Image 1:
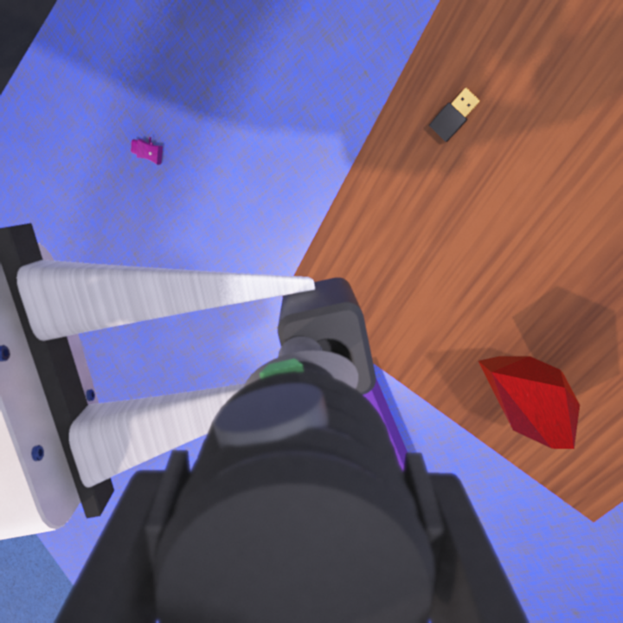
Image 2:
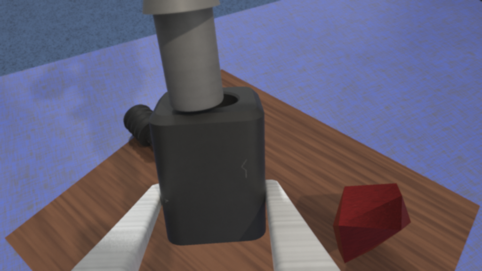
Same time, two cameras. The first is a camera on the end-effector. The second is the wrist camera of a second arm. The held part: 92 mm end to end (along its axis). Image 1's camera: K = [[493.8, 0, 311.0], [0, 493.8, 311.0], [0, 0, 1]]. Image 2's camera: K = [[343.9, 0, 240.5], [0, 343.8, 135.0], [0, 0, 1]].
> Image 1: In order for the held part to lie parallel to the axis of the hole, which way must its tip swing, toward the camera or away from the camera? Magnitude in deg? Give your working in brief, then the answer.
Tip at (301, 358)
50 mm back along its center line: (298, 435)
If it were straight, that would be at (300, 448)
The difference has a component of 13.4 px toward the camera
At about 4.6 px/mm, that's 13.4 / 4.6 = 2.9 mm
Its tail end leans asin(2.9 / 50) = 3° that way, so its tip points away from the camera
=> 3° toward

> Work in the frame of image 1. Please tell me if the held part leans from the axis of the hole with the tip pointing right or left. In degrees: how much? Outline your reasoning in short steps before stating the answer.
Tip at (301, 358)
50 mm back along its center line: (298, 435)
If it were straight, that would be at (300, 448)
The difference has a component of 0.4 px left
At about 5.14 px/mm, that's 0.4 / 5.14 = 0.1 mm
Its tail end leans asin(0.1 / 50) = 0° that way
=> 0°

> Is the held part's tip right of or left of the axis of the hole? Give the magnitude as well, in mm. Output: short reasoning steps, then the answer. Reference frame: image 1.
Tip at (301, 358), hole at (328, 362)
Gap along the axis ≈ 1.8 mm
Pushed straight in, it lands at (301, 356)
Its miss has a component of 27.2 px left
Scale that way ≈ 3.36 px/mm
Offset = 27.2 / 3.36 = 8.1 mm
=> 8.1 mm left

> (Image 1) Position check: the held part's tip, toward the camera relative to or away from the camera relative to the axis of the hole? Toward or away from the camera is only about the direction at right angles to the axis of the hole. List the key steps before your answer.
Image 1: tip at (301, 358), hole at (328, 362)
Image 2: tip at (197, 102), hole at (212, 99)
Let g be the gap along the axis, d the offset away from image 1's camera, and s the offset to the right in image 1
s ≈ -8.1 mm
In image 1 it looks -2.3 mm out along the axis: 0.36 g + 0.93 d + 0.07 s = -2.3
In image 2 it looks -0.6 mm out along the axis: 0.95 g - 0.06 d + 0.3 s = -0.6
Solving: g = 1.8 mm, d = -2.5 mm
=> toward
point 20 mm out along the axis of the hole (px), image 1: (332, 390)
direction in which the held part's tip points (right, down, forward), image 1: [-0.01, -0.21, 0.98]
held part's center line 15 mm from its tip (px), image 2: (187, 42)
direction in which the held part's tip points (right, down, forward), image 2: [0.10, 0.91, 0.41]
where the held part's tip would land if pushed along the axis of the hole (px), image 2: (197, 109)

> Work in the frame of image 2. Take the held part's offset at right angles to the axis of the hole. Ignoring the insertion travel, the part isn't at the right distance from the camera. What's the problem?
It's too close to the camera.

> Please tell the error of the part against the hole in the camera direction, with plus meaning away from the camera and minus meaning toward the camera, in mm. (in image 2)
-7.3 mm
